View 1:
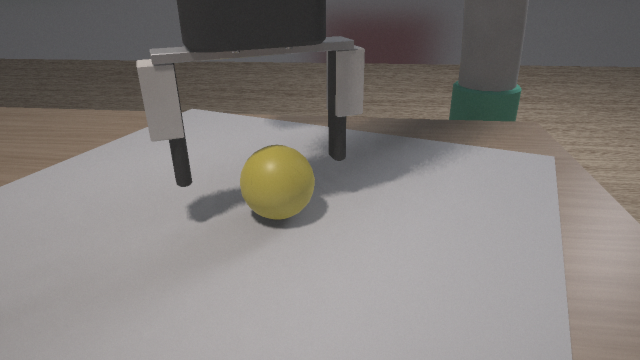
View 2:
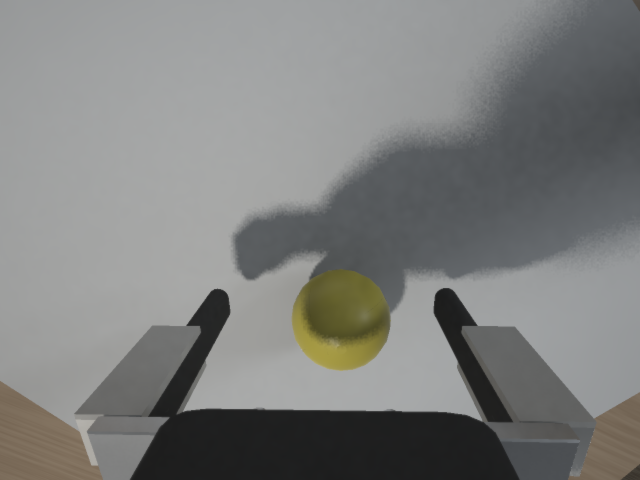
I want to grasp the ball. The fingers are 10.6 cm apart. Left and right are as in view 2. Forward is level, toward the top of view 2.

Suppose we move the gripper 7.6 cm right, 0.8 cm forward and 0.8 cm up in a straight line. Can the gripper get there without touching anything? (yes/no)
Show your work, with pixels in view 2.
Path of the gripper's tip: (330, 302) to (486, 299)
Height above the table: 3.3 cm to 4.0 cm
After 3.7 cm, a finger hits the ball at (297, 314).
Answer: no
